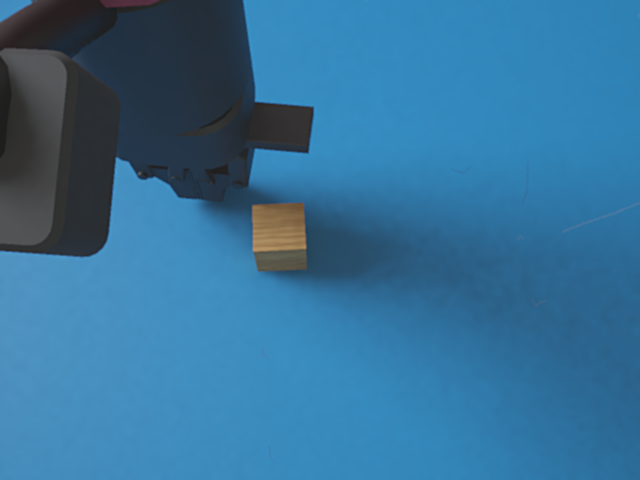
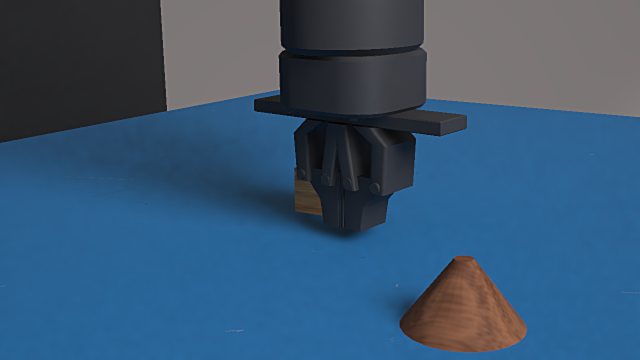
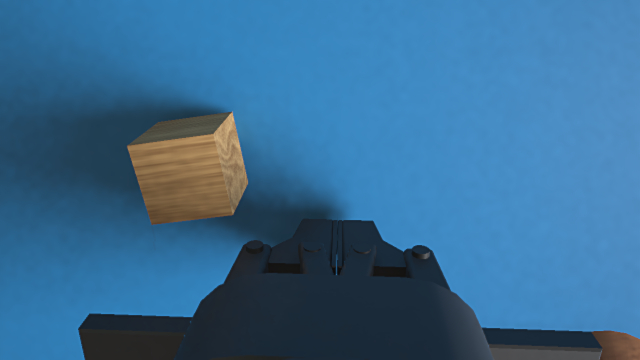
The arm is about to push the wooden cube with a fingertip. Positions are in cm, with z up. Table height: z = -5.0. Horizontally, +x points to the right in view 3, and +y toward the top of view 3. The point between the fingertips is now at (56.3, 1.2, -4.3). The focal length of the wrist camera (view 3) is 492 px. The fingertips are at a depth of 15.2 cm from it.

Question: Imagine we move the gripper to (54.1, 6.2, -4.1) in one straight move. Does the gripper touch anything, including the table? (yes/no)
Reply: yes

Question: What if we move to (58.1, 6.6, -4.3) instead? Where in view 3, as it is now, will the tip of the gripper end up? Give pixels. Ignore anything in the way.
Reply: (407, 71)

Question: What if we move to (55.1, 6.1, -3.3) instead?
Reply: (290, 95)
